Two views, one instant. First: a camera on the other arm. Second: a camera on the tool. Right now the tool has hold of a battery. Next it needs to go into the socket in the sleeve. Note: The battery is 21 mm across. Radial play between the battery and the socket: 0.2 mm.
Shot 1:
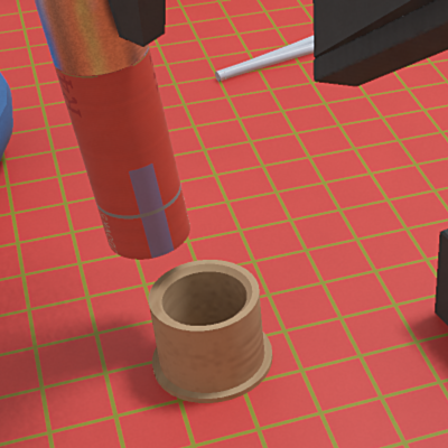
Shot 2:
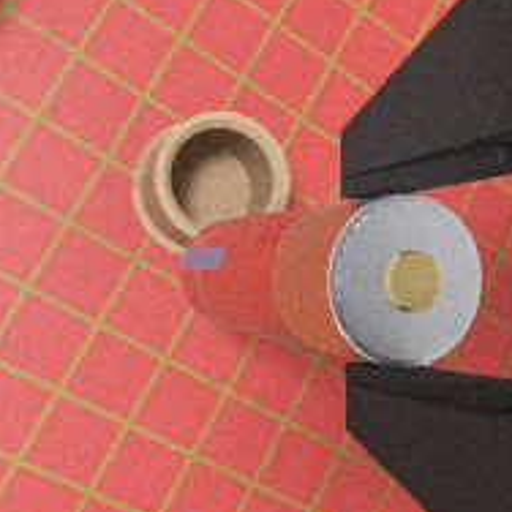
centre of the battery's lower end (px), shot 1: (149,234)
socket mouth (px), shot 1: (204,293)
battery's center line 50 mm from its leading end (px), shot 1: (102,56)
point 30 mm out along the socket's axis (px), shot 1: (190,195)
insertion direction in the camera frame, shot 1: [-0.01, 0.74, 0.67]
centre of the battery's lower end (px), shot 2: (233,273)
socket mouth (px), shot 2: (224,178)
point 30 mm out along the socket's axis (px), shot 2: (264,157)
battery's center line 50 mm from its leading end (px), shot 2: (340,277)
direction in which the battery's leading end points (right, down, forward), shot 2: [-0.46, -0.03, 0.89]
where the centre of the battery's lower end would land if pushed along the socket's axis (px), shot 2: (223,273)
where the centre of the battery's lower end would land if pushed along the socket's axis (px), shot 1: (154,261)
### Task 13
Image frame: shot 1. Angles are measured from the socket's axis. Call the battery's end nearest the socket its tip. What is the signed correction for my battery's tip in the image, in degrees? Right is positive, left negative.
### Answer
-3.9°
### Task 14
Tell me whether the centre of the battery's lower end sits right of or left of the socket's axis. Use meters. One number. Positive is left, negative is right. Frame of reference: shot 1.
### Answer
0.0111
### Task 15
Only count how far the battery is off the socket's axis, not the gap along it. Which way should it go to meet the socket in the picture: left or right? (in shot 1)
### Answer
Right
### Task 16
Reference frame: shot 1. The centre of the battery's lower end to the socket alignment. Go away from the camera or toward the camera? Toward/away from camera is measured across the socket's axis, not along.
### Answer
toward
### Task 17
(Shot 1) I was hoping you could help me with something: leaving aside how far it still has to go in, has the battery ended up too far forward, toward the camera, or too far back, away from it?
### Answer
back
